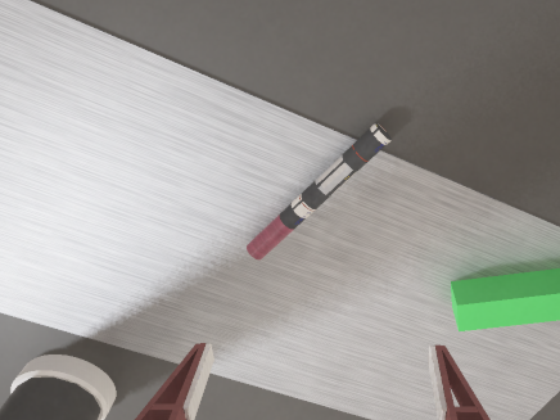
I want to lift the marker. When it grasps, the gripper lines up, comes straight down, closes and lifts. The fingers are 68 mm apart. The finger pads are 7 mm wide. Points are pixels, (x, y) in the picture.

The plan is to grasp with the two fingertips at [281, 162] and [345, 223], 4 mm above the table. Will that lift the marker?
Yes.
